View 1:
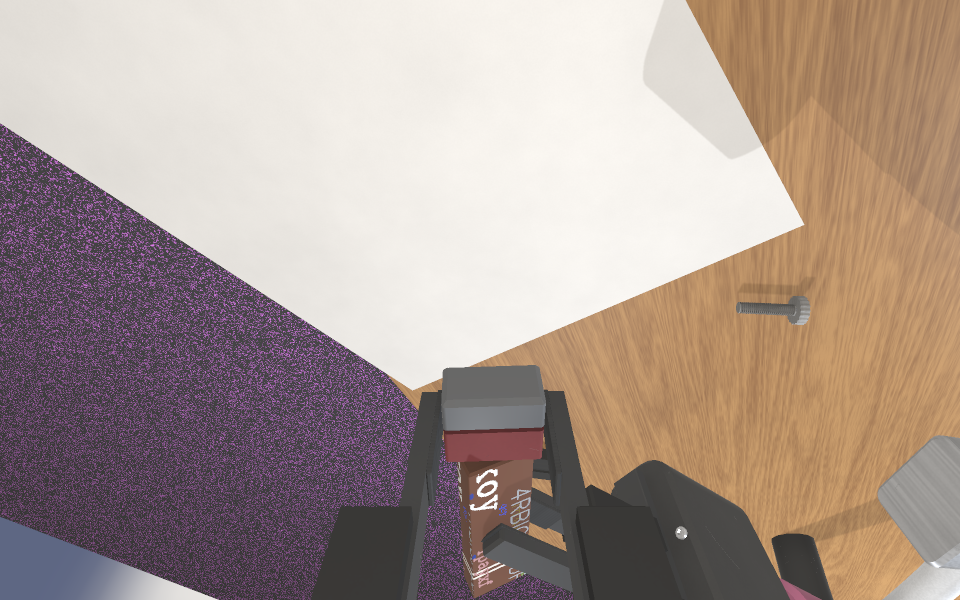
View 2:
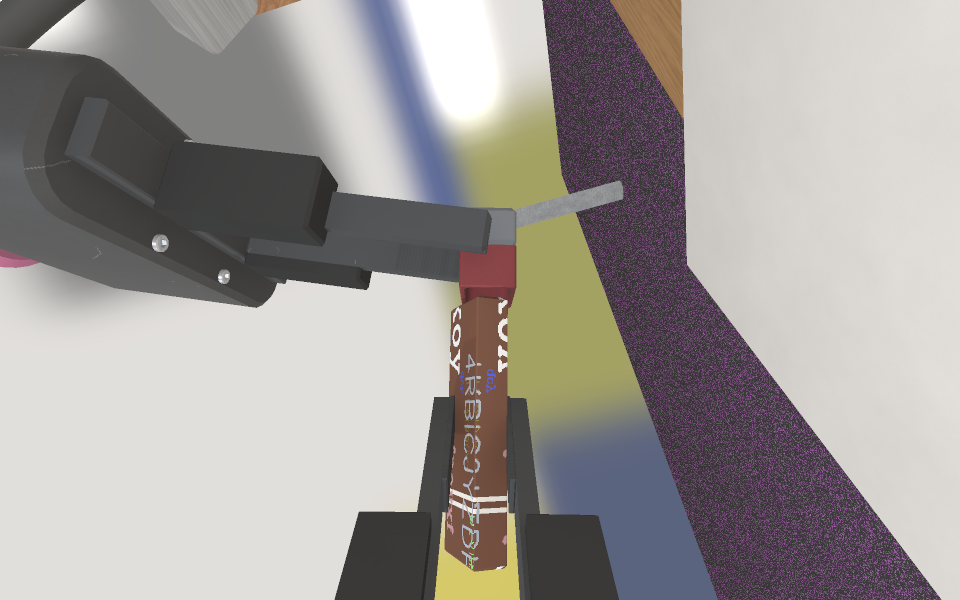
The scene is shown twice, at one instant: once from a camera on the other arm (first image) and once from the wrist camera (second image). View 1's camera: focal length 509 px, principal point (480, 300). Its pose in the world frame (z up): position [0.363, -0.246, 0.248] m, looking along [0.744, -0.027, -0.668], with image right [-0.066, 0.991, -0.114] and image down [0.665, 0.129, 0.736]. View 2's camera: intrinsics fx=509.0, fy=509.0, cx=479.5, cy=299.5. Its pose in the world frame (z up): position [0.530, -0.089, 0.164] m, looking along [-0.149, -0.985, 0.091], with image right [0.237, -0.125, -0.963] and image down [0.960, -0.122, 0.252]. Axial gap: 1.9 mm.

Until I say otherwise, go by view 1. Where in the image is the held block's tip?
(495, 451)

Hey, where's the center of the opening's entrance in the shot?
(492, 440)

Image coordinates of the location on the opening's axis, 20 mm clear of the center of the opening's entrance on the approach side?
(492, 481)

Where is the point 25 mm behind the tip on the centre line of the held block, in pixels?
(495, 501)

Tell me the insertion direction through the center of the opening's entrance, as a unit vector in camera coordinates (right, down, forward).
[-0.02, -0.83, -0.56]

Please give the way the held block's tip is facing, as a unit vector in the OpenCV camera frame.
[-0.02, -0.83, -0.56]

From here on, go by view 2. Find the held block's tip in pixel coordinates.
(478, 303)

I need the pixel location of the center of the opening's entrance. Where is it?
(487, 298)

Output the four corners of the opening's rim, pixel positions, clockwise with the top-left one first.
(463, 287), (511, 288), (506, 307), (466, 307)

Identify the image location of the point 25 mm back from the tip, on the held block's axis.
(476, 388)

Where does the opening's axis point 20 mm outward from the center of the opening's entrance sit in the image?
(486, 364)

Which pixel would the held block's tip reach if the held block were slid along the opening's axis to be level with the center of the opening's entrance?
(478, 297)

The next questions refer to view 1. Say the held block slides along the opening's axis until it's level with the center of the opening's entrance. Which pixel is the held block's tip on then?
(495, 447)

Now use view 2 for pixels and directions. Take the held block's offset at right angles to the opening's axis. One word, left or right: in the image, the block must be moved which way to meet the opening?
right

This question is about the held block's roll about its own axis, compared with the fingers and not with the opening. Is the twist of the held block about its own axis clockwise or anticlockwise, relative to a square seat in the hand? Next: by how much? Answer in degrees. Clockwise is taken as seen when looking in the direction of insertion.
23 deg clockwise

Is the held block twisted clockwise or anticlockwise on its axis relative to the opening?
clockwise

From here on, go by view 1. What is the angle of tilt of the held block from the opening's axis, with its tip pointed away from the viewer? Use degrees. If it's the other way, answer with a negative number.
0
